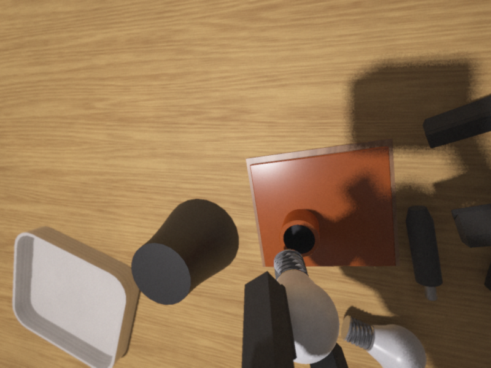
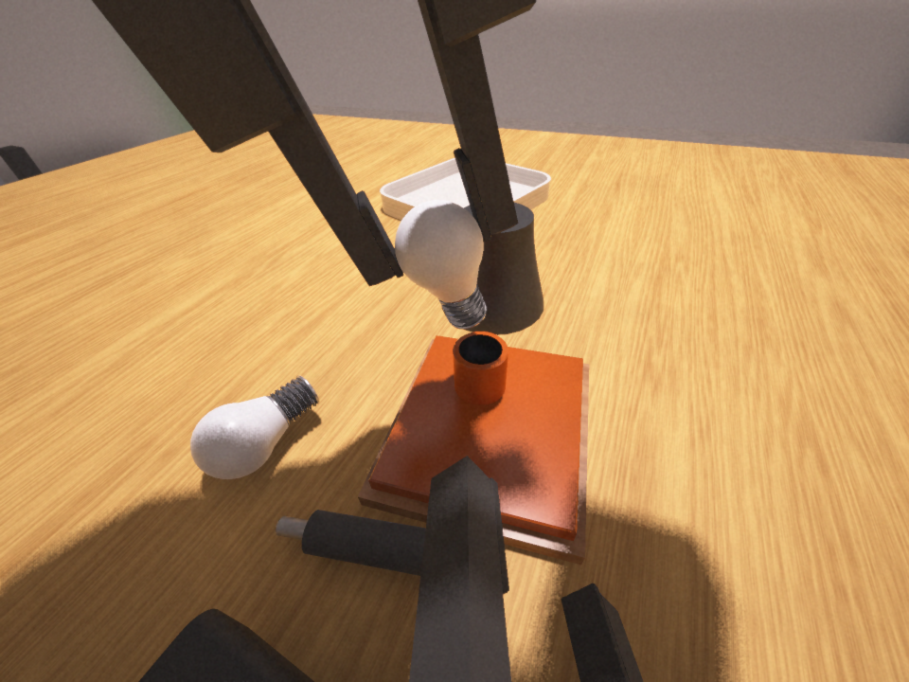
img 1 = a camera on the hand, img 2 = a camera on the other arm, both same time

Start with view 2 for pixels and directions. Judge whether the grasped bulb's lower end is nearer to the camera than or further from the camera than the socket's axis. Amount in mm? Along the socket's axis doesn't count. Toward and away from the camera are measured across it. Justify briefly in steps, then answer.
View 2: leading end at (467, 314), socket at (480, 348)
View 1: leading end at (288, 260), socket at (298, 239)
Let g be the gap along the axis, d the offset away from view 2's camera, and s the offset to the right in view 2
s ≈ -4.5 mm
In view 2 it looks 11.7 mm out along the axis: 0.73 g + 0.69 d + 0.02 s = 11.7
In view 1 it looks -3.2 mm across the axis (right is positive): -0.89 d - 0.46 s = -3.2
Solving: g = 10.6 mm, d = 5.9 mm
So: further, 5.9 mm
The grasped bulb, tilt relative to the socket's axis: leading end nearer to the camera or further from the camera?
further
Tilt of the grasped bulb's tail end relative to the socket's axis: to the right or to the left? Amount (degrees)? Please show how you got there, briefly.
Leading end at (467, 314)
30 mm back along its center line: (439, 246)
If it were straight, that would be at (466, 234)
The difference has a component of 26.9 px to the left
At about 3.44 px/mm, that's 26.9 / 3.44 = 7.8 mm
Its tail end leans asin(7.8 / 30) = 15° that way, so its leading end points to the right
So: left, 15°
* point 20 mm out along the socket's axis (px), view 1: (296, 259)
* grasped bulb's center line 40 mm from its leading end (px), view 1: (306, 347)
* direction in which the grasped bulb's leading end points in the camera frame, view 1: [0.02, -0.38, 0.92]
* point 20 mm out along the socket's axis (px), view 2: (481, 302)
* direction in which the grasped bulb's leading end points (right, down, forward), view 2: [0.30, 0.61, 0.74]
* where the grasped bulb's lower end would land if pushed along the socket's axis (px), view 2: (468, 337)
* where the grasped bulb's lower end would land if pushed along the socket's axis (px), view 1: (290, 250)
